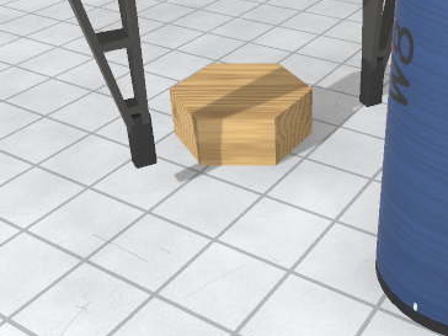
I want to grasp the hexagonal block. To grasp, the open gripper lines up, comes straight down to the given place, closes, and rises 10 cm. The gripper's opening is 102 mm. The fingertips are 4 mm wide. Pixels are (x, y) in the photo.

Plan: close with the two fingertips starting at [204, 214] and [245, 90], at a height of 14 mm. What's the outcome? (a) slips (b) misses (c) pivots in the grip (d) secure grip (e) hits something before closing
e
